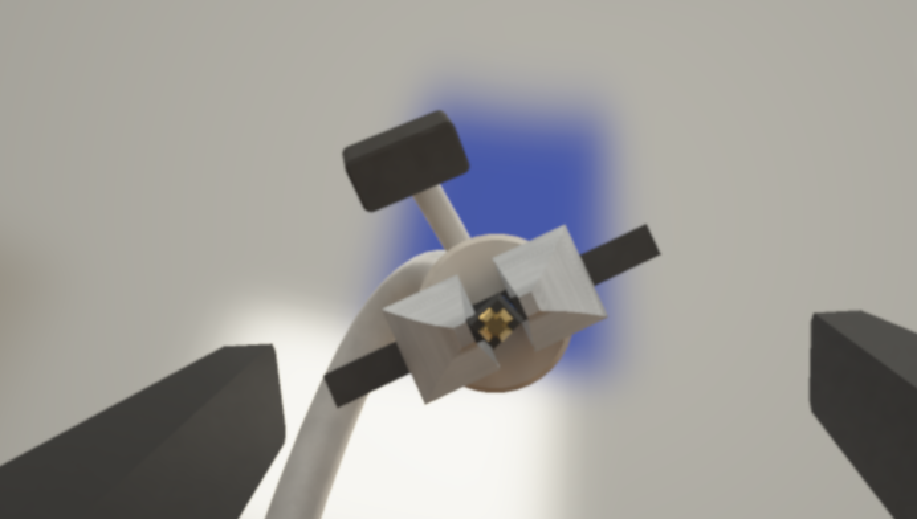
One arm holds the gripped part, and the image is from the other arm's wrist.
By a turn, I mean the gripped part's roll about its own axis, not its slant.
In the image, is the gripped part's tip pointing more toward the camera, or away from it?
toward
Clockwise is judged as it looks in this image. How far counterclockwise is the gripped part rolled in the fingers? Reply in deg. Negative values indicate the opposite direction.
19
